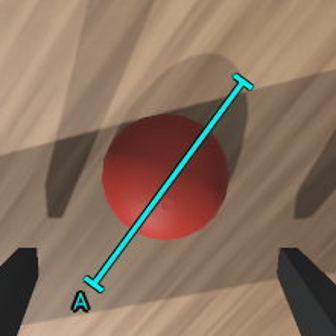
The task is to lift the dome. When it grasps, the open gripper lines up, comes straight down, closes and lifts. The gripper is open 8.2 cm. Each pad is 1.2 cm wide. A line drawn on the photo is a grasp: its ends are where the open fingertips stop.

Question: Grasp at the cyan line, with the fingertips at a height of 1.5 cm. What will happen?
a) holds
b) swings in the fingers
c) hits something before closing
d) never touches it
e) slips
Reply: e
